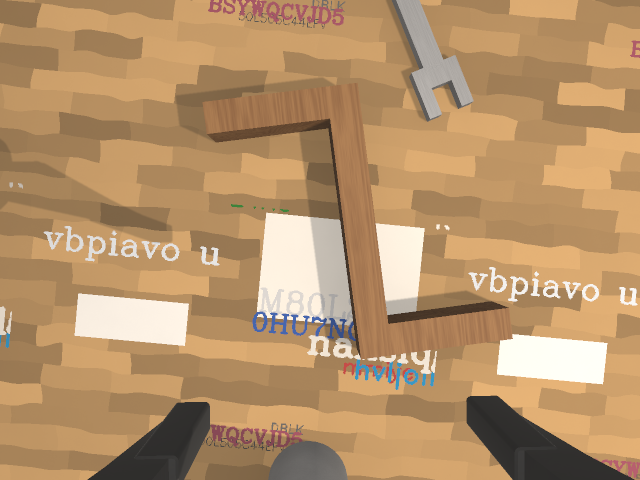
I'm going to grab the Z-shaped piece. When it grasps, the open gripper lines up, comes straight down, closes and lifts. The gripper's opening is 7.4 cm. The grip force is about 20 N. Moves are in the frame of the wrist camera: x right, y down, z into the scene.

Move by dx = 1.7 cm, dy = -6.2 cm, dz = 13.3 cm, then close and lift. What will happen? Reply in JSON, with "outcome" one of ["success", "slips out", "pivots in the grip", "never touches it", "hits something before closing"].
{"outcome": "never touches it"}

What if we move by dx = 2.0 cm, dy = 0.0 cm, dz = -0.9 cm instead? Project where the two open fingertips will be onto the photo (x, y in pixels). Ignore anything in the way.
(276, 427) and (549, 421)

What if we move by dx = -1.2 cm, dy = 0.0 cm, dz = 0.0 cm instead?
(169, 416) and (425, 410)

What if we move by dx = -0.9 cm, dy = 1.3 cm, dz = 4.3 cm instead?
(212, 407) and (407, 403)
